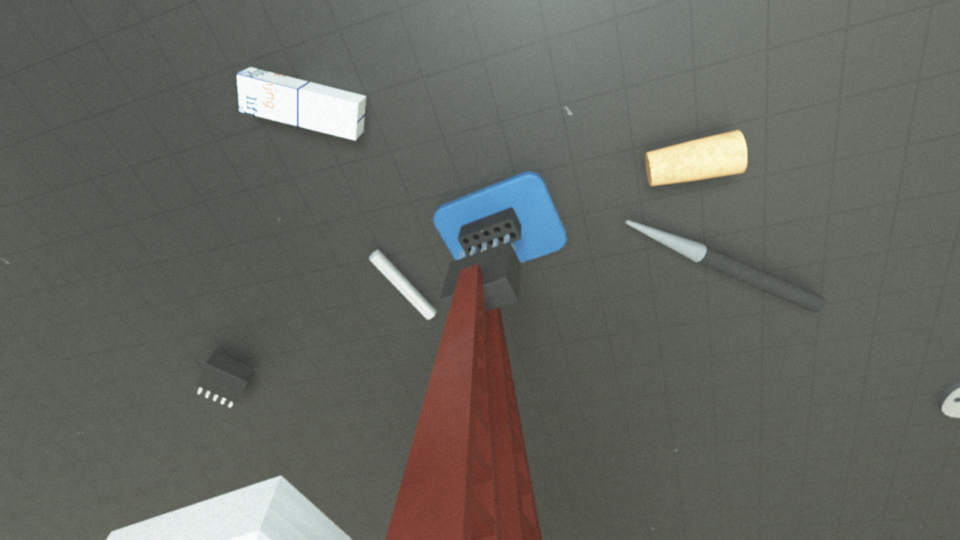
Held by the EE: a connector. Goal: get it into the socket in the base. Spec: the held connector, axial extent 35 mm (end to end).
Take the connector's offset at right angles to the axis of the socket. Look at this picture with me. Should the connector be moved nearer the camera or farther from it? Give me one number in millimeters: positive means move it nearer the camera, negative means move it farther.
-1.5 mm
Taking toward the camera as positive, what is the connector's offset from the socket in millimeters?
1.5 mm
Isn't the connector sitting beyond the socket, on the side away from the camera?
No
